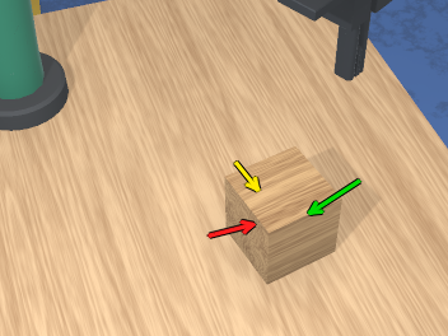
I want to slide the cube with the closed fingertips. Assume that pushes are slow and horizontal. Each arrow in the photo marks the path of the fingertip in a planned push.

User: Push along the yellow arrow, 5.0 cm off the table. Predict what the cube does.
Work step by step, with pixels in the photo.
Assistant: The push goes from (236, 163) to (257, 189).
In the photo, it goes mostly down.
The center of mass is at (281, 215). Projected to the push's height, it's at (282, 198).
The push's line passes left of the center of mass.
Pushing down, left of the center of mass, turns it counterclockwise.
Answer: It slides, and turns counterclockwise by about 15° (seen from above).
